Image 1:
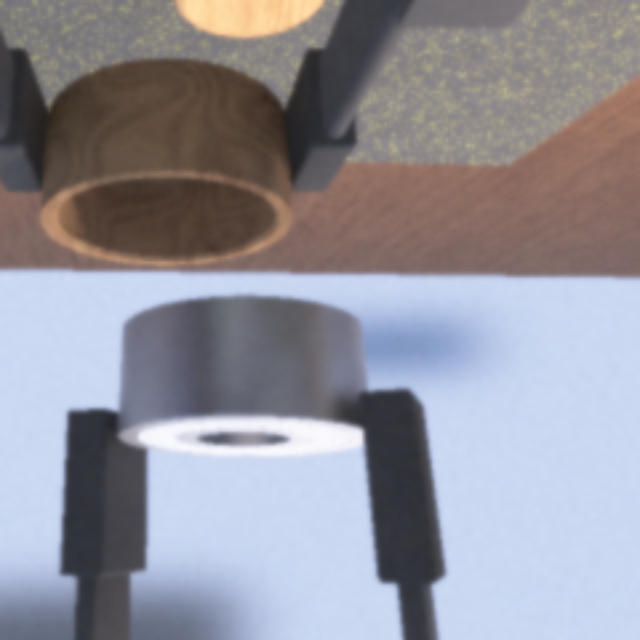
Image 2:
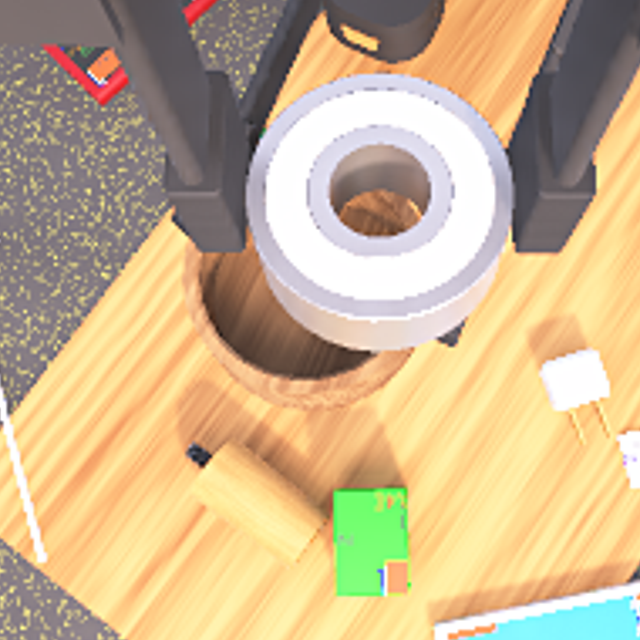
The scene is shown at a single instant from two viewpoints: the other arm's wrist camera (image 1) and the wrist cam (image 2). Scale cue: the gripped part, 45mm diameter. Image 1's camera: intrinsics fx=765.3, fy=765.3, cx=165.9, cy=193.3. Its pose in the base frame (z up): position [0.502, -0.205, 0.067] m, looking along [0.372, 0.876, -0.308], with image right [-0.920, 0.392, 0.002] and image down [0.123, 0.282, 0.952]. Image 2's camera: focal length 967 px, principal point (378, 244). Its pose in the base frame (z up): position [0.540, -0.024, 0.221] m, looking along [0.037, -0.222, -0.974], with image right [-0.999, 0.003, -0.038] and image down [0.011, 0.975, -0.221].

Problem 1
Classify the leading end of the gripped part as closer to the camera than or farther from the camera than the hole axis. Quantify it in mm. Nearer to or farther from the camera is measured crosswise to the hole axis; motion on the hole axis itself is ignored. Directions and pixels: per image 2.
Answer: 2 mm closer

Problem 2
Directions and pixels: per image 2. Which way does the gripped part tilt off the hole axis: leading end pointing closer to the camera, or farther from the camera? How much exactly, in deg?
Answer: 2° closer

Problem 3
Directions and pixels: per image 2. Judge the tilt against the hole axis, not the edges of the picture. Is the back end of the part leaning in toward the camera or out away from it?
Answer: away
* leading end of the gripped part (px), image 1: (240, 333)
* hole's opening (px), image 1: (166, 225)
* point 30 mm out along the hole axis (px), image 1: (166, 369)
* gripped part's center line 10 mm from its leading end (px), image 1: (242, 386)
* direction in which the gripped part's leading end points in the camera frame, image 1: [0.02, -0.90, 0.44]
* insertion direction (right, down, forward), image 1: [0.00, -0.91, 0.41]
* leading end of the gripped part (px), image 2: (380, 232)
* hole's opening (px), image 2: (307, 268)
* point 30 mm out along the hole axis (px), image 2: (295, 219)
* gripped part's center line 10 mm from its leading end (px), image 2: (379, 211)
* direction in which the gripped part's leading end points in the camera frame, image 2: [0.00, 0.36, 0.93]
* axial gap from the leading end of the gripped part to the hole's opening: 24 mm
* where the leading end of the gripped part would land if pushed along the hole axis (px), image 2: (379, 270)
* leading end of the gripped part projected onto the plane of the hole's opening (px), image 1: (236, 215)
